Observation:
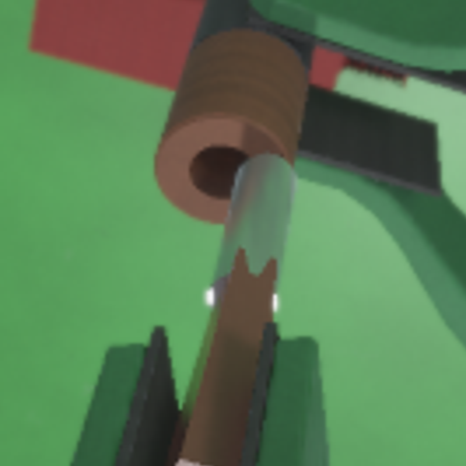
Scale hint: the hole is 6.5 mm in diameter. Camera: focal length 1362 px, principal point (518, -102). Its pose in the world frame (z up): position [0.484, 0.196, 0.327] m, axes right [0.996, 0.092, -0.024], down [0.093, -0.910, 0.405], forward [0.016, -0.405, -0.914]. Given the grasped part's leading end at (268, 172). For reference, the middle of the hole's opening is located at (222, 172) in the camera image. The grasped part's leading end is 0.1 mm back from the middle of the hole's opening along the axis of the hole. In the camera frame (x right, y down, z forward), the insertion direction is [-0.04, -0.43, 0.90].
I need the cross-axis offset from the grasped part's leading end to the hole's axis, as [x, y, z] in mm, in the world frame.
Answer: [-4.5, -0.4, 0.3]
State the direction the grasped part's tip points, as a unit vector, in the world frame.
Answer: [-0.07, 0.02, -1.00]
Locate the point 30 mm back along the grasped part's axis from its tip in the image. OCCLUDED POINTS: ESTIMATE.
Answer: (221, 404)
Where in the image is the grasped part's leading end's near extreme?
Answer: (272, 153)
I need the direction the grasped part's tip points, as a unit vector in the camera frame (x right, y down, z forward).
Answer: [-0.04, -0.43, 0.90]
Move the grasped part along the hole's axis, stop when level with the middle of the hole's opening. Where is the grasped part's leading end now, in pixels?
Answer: (268, 171)
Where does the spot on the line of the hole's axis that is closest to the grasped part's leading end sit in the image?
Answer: (222, 173)
